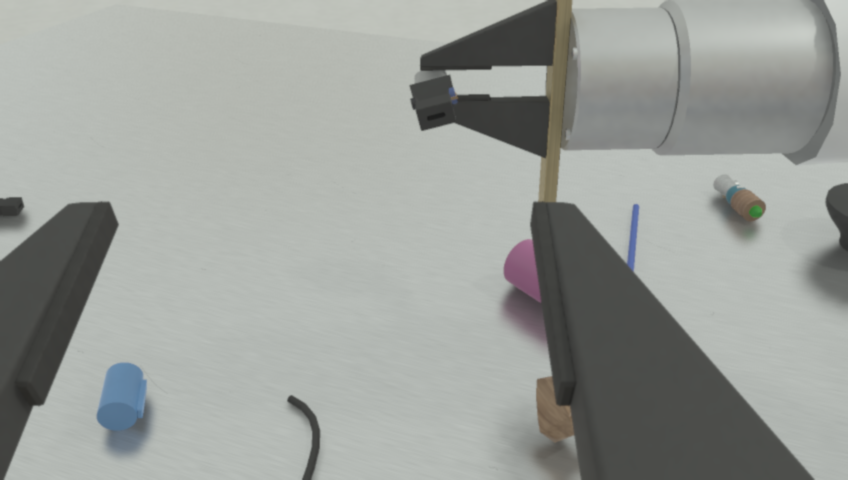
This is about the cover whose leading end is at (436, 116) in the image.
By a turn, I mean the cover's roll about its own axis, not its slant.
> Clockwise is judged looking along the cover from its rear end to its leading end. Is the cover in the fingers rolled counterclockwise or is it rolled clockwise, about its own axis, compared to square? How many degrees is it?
clockwise, 14°
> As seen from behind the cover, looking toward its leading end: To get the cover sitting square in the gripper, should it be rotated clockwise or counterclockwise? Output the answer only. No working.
counterclockwise
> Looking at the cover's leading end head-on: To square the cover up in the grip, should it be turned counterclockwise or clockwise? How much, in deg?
clockwise, 14°
